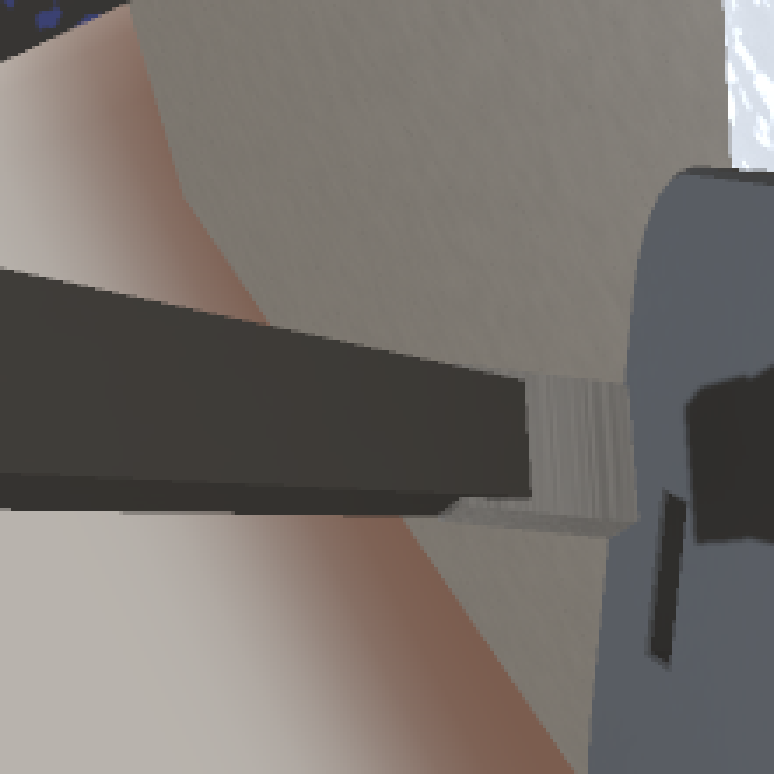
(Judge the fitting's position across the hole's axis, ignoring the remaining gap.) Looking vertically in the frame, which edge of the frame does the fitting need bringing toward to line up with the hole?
The bottom edge
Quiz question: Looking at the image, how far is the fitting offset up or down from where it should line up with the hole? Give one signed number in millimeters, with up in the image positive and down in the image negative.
+4.8 mm
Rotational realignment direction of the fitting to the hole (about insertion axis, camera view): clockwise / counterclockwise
clockwise
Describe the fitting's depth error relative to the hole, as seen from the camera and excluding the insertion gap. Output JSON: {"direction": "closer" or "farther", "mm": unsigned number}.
{"direction": "closer", "mm": 1.7}
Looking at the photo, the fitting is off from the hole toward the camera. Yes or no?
Yes
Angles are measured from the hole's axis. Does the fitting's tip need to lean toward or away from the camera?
It needs to lean toward the camera.
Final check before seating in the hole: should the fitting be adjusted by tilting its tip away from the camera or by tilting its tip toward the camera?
It should be adjusted by tilting its tip 10° toward the camera.
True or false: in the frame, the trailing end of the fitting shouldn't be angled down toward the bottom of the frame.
False
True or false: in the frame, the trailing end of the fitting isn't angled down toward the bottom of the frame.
True
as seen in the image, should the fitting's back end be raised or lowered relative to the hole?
it should be lowered.
